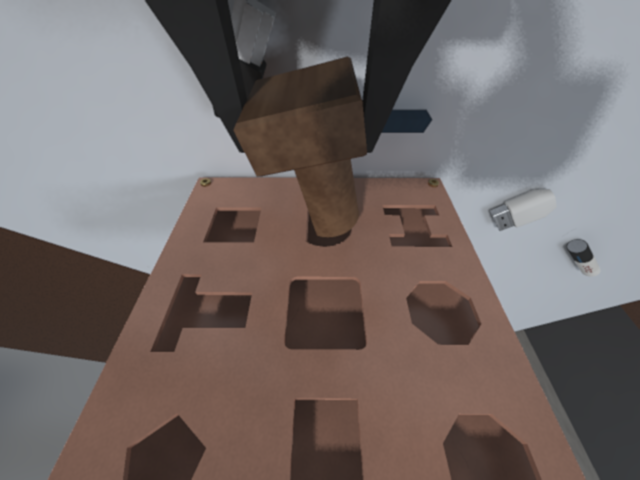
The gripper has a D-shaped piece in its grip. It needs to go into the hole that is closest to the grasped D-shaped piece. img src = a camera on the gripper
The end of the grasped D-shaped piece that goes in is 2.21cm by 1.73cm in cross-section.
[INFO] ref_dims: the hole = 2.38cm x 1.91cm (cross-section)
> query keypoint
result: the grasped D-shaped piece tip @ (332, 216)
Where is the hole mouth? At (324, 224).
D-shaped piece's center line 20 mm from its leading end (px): (321, 177)
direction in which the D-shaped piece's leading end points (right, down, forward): [0.22, 0.63, 0.74]
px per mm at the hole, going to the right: 2.3
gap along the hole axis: 5.9 mm
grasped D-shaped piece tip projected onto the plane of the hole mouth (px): (331, 226)
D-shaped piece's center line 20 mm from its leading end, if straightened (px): (334, 176)
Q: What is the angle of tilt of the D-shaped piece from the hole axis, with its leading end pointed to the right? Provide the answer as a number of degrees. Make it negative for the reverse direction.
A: +13
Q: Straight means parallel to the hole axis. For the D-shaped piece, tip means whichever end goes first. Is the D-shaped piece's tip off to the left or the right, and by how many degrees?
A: The right, 13°
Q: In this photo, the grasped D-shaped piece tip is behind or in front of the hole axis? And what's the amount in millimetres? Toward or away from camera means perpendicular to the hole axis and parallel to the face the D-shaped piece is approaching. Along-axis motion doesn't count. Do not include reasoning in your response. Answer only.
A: 1.2 mm in front
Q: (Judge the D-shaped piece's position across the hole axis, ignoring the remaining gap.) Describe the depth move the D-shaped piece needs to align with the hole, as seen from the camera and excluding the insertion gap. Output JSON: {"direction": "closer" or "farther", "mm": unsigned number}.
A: {"direction": "farther", "mm": 1.2}
